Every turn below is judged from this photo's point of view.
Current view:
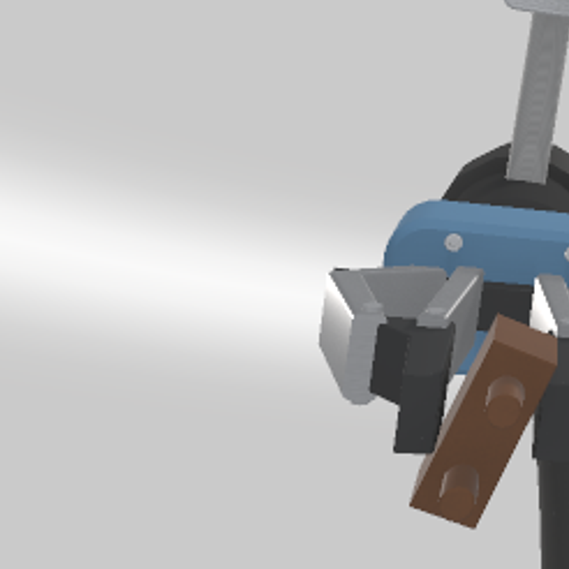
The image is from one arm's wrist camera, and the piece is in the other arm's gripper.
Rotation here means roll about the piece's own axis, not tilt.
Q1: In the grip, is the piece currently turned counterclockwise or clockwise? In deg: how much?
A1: clockwise, 18°
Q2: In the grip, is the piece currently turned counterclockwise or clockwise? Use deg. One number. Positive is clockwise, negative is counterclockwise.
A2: 18
